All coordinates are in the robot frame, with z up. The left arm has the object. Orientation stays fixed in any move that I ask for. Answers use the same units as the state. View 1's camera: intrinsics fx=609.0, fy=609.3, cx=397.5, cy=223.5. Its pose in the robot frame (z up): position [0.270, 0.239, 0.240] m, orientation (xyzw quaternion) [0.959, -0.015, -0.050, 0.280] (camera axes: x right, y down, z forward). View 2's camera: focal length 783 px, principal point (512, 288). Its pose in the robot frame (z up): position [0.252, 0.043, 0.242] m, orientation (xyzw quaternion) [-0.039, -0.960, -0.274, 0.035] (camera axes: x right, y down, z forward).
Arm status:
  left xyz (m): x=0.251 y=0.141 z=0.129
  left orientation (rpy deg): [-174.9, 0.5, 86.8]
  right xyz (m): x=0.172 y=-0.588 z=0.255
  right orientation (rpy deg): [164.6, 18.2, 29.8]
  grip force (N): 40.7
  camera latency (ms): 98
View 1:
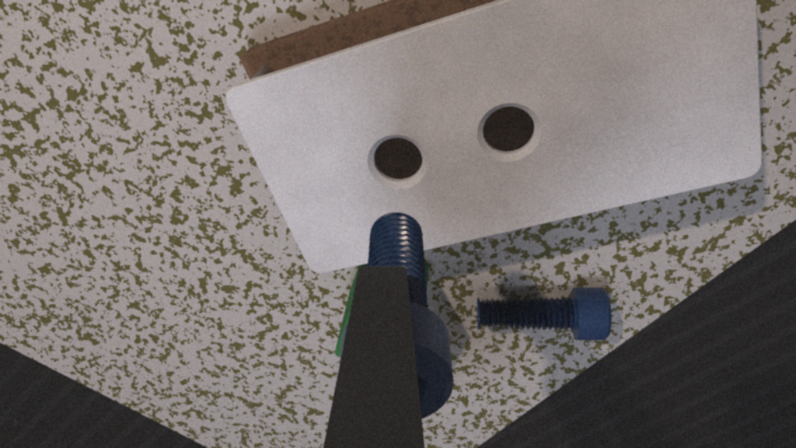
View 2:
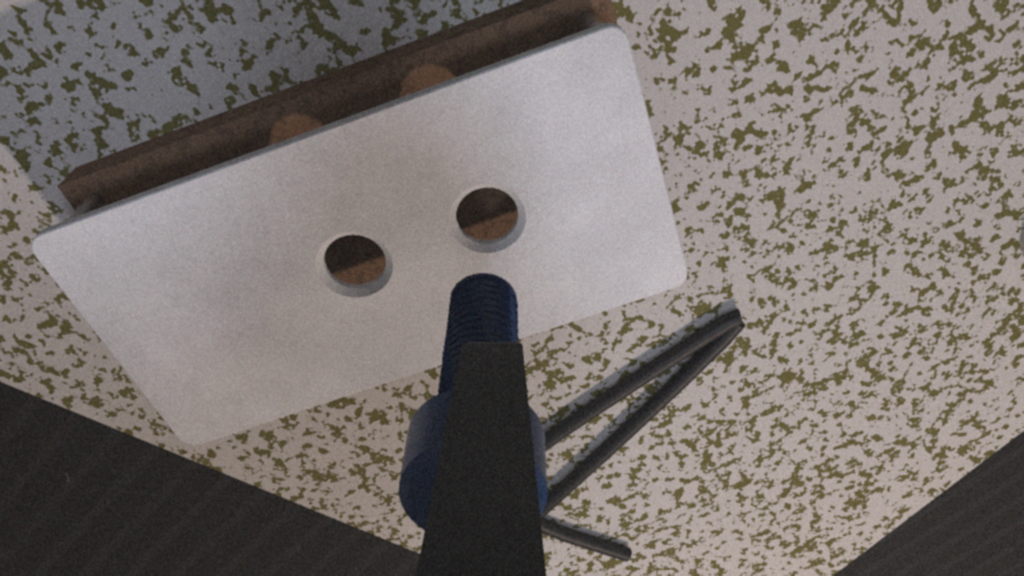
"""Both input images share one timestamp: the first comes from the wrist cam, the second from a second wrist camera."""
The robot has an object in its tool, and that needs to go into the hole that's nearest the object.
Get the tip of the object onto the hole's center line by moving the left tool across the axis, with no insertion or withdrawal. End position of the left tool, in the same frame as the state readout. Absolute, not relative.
x=0.248 y=0.142 z=0.129
